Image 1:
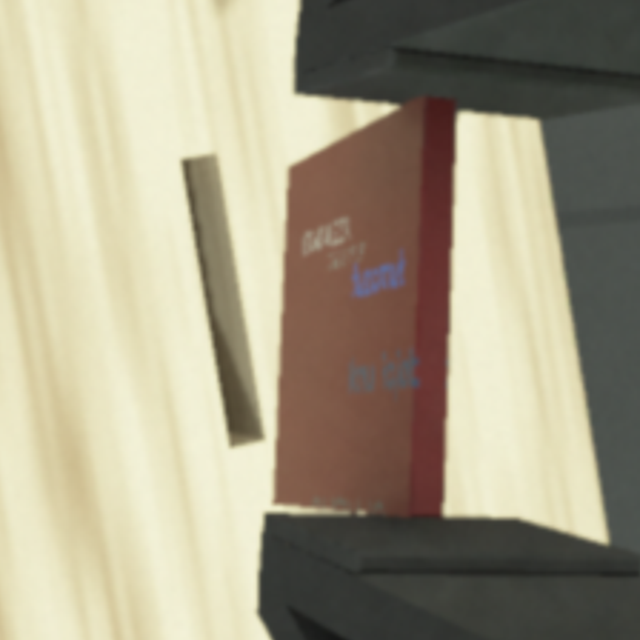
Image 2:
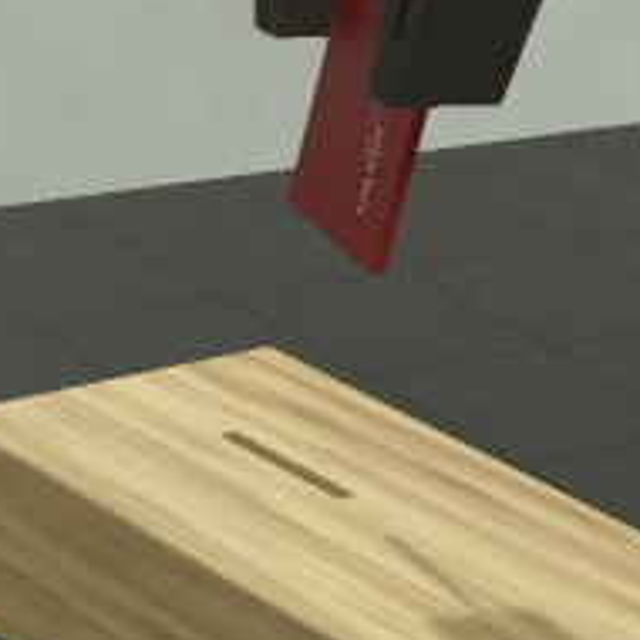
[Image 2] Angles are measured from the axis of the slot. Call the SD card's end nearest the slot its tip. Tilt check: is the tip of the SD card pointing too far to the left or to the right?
left

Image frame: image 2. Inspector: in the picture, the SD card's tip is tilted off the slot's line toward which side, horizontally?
Left

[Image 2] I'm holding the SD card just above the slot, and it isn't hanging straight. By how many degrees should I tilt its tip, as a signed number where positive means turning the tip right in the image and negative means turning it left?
5°

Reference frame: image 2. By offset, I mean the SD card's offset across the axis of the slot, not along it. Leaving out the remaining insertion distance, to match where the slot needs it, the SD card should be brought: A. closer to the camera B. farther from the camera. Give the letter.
A

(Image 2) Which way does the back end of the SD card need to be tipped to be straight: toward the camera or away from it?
The back end needs to be tipped away from the camera.

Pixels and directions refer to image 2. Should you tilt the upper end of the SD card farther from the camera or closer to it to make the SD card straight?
farther

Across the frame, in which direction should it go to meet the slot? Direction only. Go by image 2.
left

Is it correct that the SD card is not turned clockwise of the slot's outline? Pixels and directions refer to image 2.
No

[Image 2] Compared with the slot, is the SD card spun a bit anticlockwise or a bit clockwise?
clockwise
